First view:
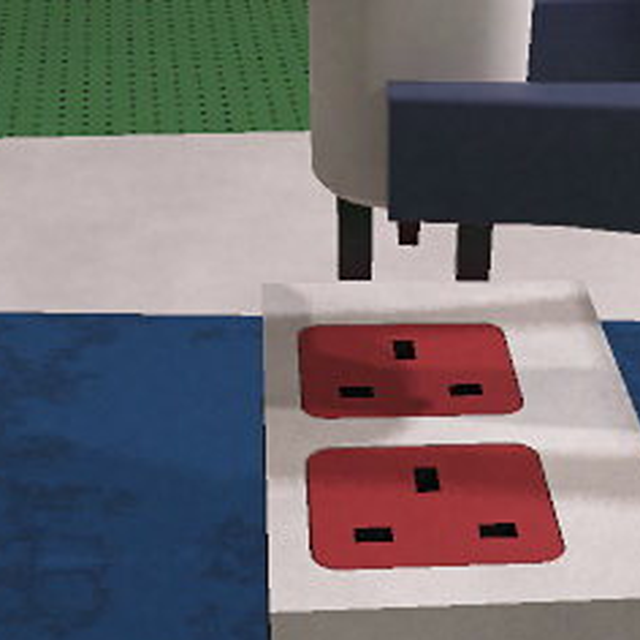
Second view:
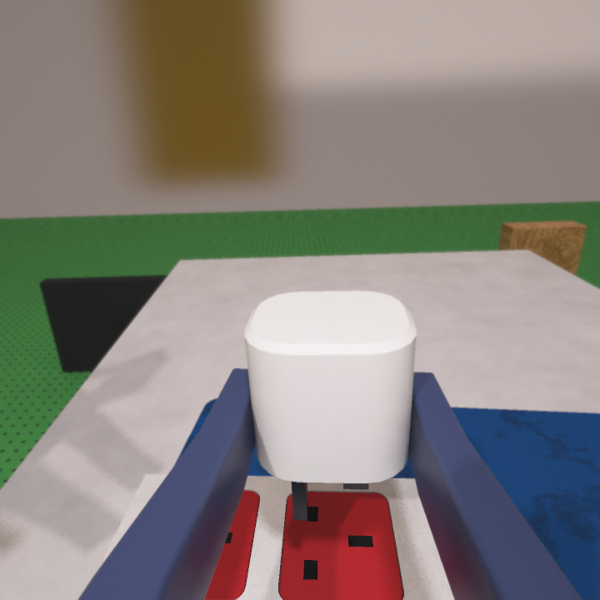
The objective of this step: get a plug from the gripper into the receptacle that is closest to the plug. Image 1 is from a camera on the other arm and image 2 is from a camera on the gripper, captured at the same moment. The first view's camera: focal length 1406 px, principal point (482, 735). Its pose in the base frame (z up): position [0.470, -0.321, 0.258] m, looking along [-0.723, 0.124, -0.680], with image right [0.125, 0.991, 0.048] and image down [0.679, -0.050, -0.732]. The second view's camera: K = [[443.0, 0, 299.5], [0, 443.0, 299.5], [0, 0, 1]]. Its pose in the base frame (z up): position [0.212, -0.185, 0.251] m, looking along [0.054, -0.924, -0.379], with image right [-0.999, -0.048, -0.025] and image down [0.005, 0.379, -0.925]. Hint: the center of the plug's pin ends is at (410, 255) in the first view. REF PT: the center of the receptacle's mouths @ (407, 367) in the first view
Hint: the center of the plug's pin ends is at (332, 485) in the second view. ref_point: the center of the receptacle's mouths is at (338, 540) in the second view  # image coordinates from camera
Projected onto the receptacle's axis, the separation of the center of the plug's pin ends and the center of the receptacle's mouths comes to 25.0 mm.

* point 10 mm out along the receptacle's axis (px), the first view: (407, 322)
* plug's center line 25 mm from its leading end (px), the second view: (331, 423)
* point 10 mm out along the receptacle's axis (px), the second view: (339, 519)
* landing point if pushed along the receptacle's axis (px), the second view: (332, 540)
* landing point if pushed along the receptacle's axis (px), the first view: (408, 373)
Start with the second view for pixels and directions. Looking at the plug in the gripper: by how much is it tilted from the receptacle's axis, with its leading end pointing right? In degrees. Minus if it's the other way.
+1
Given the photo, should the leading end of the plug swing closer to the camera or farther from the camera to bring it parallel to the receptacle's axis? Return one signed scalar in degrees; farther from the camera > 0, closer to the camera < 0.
-1
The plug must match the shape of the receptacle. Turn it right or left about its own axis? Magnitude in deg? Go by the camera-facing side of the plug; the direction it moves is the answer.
1° right
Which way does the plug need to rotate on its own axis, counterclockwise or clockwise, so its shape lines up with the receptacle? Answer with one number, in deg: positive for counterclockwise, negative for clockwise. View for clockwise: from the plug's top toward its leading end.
+1
